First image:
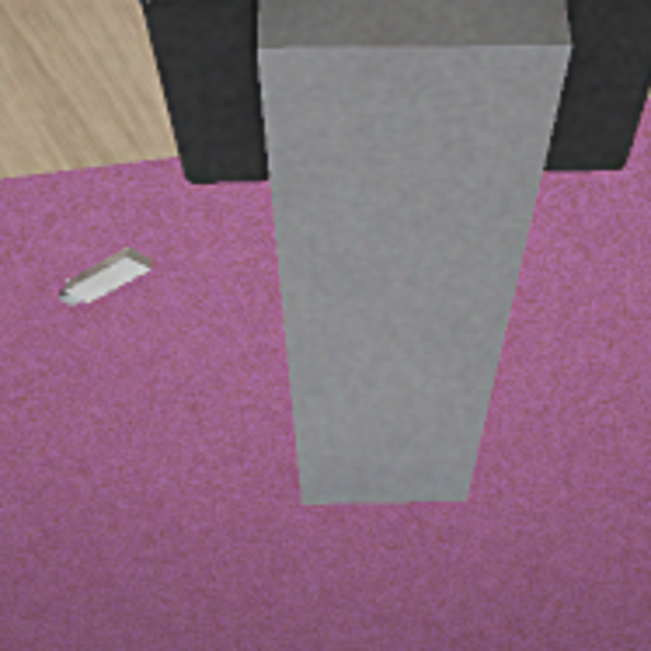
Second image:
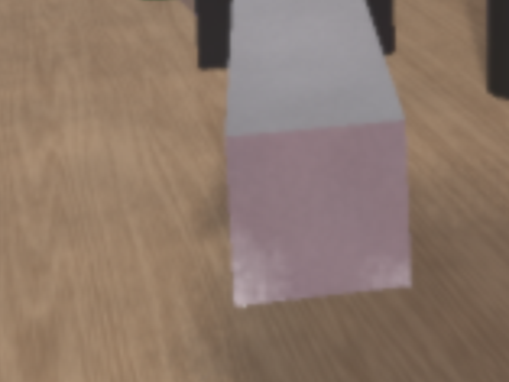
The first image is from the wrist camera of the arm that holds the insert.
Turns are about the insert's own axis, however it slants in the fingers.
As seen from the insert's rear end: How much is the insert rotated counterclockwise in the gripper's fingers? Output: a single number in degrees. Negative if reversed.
-1
